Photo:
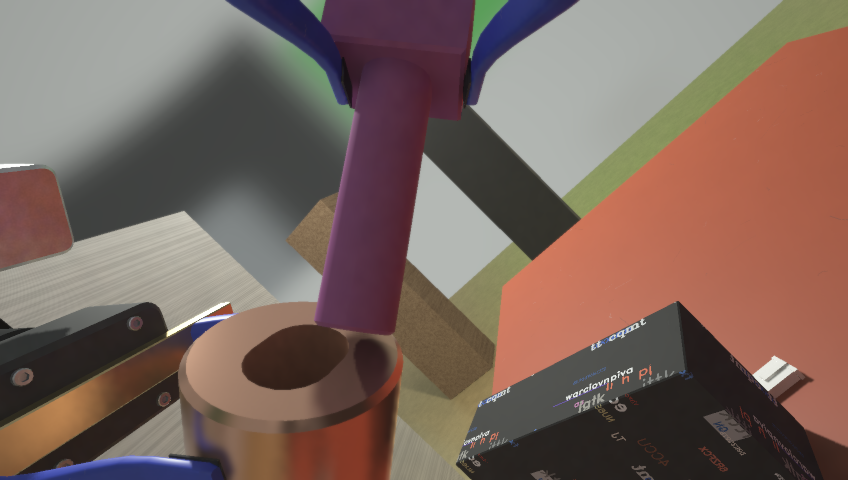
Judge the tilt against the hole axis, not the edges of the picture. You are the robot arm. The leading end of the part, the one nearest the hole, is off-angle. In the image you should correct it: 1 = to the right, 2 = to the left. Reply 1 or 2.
1

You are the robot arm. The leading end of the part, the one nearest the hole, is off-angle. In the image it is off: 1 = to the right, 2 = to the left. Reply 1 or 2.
2

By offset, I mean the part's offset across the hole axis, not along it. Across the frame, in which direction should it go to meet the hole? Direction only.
left

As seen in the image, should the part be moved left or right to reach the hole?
Left

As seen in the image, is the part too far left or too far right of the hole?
Too far right

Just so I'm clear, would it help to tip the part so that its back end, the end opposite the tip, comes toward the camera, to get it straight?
Yes

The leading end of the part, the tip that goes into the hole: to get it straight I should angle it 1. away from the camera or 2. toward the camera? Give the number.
1

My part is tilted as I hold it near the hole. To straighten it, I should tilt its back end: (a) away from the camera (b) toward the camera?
b
